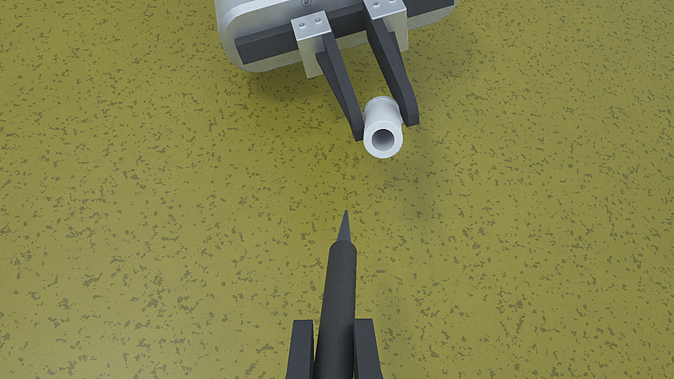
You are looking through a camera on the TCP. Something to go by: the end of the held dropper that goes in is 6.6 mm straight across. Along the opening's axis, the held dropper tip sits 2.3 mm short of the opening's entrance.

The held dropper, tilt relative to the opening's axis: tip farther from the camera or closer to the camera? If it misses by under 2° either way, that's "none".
none

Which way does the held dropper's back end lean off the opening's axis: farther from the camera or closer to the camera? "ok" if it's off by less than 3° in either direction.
ok

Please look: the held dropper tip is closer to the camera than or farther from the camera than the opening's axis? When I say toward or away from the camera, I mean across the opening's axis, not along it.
Farther

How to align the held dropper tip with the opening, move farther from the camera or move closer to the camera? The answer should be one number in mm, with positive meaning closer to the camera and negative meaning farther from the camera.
+31.0

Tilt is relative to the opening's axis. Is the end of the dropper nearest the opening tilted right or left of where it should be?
left

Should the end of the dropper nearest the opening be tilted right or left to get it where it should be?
right

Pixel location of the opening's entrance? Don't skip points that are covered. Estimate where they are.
(383, 140)

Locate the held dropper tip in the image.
(346, 211)

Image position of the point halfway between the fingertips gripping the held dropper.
(333, 334)

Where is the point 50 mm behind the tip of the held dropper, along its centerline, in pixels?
(340, 277)

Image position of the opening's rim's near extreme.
(384, 128)

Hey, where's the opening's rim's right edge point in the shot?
(394, 140)

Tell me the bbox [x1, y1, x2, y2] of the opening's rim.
[371, 128, 394, 151]

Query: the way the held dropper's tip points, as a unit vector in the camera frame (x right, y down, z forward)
[0.05, -0.39, 0.92]

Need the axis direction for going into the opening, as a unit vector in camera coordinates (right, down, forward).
[0.08, -0.39, 0.92]

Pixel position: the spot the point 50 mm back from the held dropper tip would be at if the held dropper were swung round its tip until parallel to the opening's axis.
(336, 277)

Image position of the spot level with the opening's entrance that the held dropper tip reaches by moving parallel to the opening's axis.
(346, 208)

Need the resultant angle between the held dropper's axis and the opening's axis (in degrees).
2°
